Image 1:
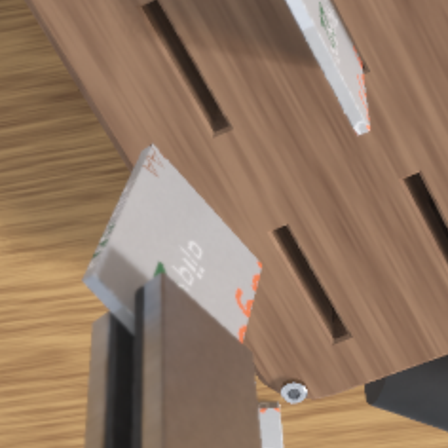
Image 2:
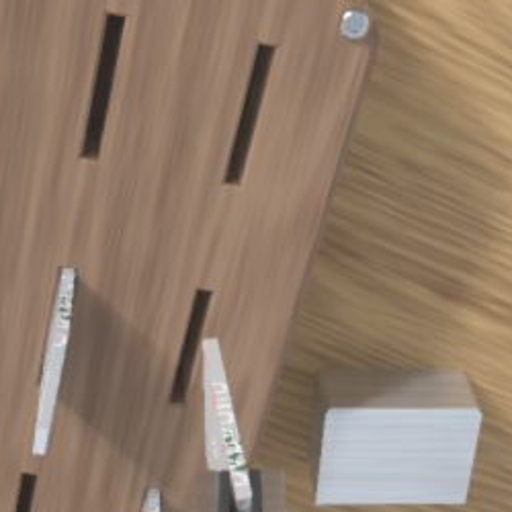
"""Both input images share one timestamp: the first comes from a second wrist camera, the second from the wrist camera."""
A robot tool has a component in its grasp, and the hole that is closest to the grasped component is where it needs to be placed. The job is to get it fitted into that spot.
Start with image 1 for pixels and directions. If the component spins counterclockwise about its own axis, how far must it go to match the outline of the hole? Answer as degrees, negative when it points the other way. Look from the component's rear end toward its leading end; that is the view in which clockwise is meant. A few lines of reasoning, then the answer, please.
Across its leading end, its midline runs from (147, 146) to (257, 267)
Matched to the hole, that would run from (164, 137) to (240, 275)
So it's rolled about 14° counterclockwise
So: -14
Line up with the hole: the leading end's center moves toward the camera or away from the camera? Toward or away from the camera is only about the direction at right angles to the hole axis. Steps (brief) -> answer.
Image 1: leading end at (203, 207), hole at (185, 68)
Image 2: leading end at (211, 397), hole at (190, 350)
Let g be the gap along the axis, d the offset away from image 1's camera, and s the offset to the right in image 1
s ≈ 4.8 mm
In image 1 it looks 19.1 mm out along the axis: 0.46 g + 0.89 d - 0.02 s = 19.1
In image 2 it looks 7.5 mm out along the axis: 0.57 g - 0.56 d - 0.6 s = 7.5
Solving: g = 26.1 mm, d = 8.1 mm
So: toward
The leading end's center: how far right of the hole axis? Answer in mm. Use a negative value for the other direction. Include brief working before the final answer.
Leading end at (203, 207), hole at (185, 68)
Gap along the axis ≈ 26.1 mm
Pushed straight in, it lands at (211, 117)
Its miss has a component of 30.4 px right
Scale that way ≈ 6.34 px/mm
Offset = 30.4 / 6.34 = 4.8 mm
So: 4.8
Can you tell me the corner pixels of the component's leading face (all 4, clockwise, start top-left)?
(142, 150), (153, 142), (262, 264), (251, 270)
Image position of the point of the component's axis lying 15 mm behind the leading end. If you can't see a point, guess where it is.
(181, 267)
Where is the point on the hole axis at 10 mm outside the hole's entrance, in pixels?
(181, 99)
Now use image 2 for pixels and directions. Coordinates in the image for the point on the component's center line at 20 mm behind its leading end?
(230, 492)
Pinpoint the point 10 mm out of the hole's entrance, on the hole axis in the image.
(192, 383)
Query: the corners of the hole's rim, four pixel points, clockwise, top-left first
(197, 290), (213, 293), (184, 406), (169, 404)
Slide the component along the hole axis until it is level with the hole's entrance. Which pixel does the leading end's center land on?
(204, 306)
